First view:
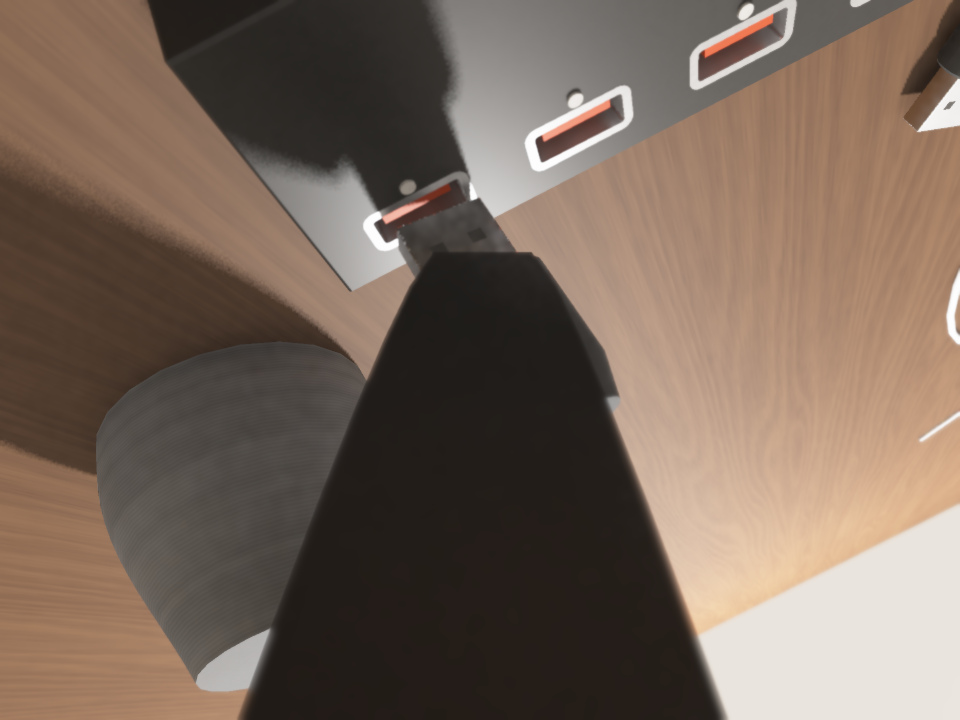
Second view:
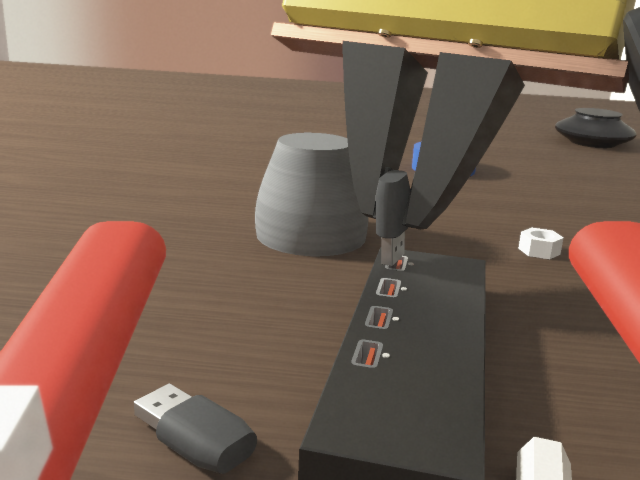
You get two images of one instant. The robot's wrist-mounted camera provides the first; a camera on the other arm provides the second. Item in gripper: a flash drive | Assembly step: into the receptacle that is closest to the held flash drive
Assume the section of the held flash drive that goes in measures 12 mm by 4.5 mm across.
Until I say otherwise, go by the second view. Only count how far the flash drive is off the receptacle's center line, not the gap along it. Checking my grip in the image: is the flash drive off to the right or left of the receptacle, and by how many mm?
Left, 1.5 mm
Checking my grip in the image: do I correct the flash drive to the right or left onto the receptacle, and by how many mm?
Right, 1.5 mm
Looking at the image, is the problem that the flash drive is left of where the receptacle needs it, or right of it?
It's left of it.
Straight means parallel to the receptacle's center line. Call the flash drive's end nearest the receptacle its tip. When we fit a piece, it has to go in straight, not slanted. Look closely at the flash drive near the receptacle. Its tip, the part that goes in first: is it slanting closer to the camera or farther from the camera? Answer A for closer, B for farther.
B
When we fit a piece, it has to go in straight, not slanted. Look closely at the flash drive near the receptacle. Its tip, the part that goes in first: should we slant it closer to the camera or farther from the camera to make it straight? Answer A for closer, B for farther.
A
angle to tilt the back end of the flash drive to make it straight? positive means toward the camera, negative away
-4°
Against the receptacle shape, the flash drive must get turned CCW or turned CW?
CCW
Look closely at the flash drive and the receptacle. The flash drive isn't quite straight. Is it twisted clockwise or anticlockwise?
clockwise
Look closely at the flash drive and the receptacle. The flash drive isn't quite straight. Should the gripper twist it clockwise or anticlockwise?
anticlockwise
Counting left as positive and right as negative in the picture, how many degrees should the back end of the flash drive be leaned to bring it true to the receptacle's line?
-5°
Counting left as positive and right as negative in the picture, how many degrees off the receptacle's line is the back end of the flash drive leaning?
5°
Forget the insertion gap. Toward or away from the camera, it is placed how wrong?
Too much toward the camera
